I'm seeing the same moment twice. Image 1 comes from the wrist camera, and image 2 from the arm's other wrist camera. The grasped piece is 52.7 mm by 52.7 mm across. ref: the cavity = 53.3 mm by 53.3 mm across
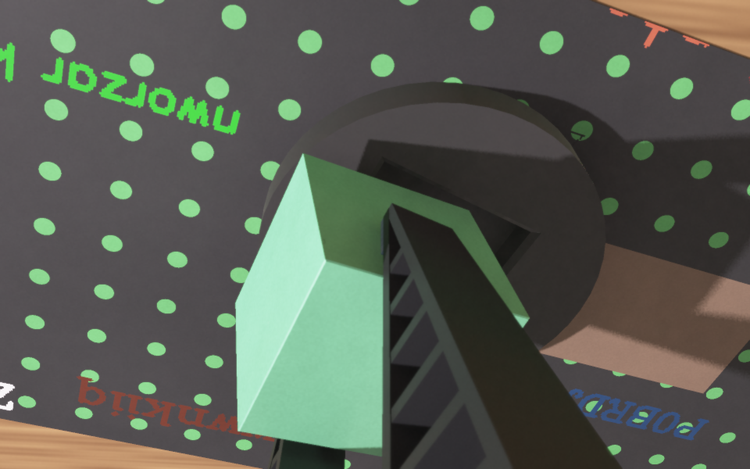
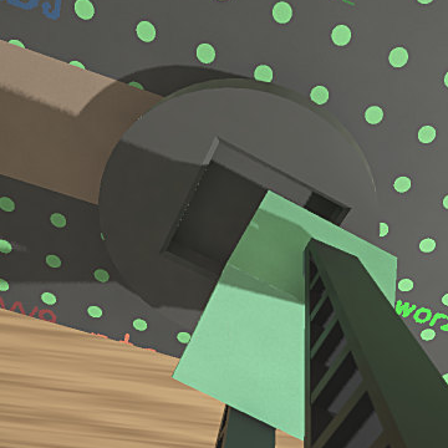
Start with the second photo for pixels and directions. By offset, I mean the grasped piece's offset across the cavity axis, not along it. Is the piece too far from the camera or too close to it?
Too far from the camera, by 9.1 mm.
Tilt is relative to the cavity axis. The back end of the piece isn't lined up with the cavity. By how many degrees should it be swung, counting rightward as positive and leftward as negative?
+8°
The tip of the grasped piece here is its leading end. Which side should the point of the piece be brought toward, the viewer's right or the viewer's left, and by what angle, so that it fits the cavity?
The viewer's left, 8°
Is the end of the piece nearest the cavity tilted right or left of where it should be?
right
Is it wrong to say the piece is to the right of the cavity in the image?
No
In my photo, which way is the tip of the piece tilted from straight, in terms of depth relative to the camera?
Toward the camera
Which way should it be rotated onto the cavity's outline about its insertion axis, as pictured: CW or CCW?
CW
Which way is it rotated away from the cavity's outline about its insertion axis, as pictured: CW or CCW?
CCW
